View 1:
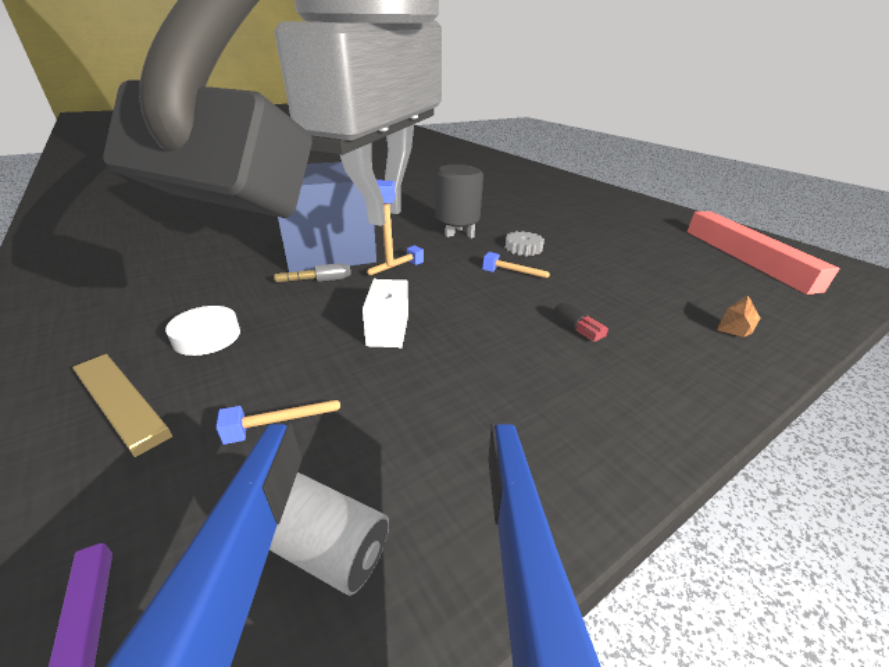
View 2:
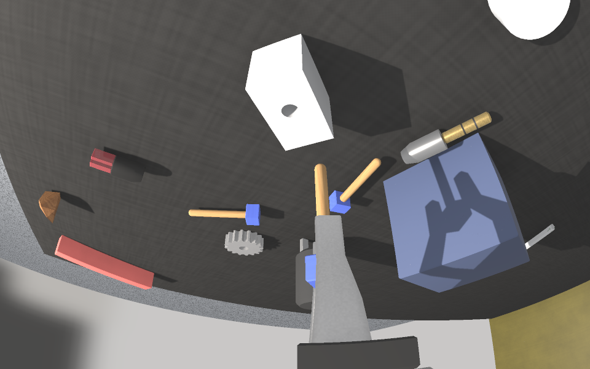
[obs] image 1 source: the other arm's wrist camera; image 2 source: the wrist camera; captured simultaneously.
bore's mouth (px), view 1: (386, 295)
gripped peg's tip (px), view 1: (390, 266)
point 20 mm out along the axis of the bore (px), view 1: (384, 265)
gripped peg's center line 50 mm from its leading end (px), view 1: (384, 190)
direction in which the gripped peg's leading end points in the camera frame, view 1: [-0.01, 0.79, 0.61]
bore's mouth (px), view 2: (290, 110)
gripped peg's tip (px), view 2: (320, 165)
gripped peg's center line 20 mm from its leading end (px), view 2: (322, 202)
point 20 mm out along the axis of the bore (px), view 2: (289, 150)
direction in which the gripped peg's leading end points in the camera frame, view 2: [0.00, -0.79, 0.61]
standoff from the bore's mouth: 4.7 mm
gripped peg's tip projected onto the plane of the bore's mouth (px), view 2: (319, 156)
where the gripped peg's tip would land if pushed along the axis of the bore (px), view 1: (390, 272)

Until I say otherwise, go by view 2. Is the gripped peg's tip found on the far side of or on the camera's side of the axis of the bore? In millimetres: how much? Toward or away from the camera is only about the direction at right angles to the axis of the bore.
far side, 28.2 mm

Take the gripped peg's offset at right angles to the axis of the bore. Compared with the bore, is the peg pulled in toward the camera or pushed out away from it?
Pushed out

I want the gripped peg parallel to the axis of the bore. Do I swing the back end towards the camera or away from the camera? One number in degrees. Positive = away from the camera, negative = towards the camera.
3
